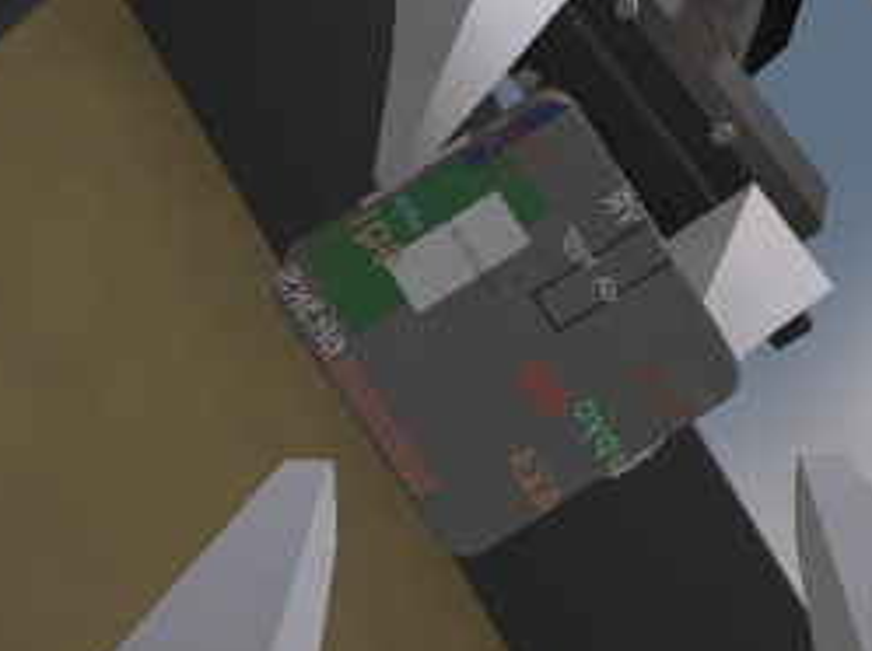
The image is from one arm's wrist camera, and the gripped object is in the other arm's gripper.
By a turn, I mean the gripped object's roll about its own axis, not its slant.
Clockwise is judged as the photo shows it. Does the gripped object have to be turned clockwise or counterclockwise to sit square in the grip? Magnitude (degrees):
Counterclockwise, 5°
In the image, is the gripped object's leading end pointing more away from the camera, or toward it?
Toward
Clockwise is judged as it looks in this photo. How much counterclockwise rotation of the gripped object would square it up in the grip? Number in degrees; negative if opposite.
5
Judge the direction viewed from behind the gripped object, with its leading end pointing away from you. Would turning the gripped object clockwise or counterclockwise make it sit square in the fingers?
Clockwise
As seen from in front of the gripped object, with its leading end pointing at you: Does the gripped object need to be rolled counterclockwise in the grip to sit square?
Yes
